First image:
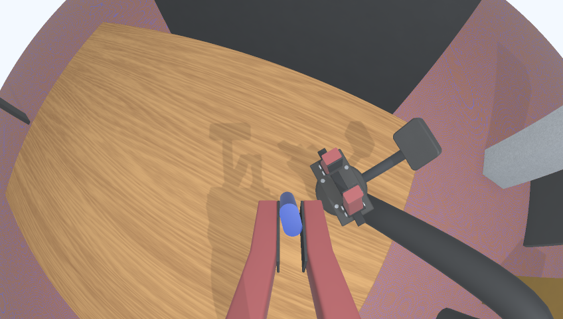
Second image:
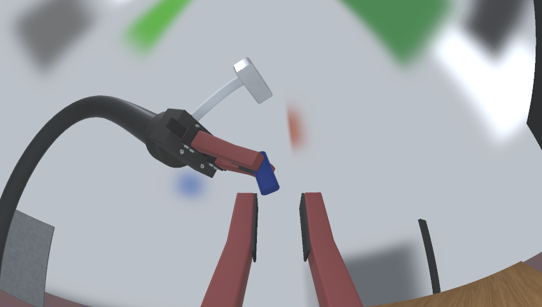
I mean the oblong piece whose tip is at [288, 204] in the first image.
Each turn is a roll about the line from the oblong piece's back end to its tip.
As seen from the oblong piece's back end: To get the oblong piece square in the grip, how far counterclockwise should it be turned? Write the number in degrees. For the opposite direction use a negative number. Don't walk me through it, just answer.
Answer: -13.7
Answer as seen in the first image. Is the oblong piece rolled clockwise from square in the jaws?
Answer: No
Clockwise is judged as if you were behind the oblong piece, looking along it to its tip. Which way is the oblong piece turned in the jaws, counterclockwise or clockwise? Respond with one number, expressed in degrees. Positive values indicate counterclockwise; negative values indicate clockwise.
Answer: 13.7
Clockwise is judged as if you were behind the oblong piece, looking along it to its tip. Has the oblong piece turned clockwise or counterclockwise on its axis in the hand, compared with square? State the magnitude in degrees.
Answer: 13.7 degrees counterclockwise
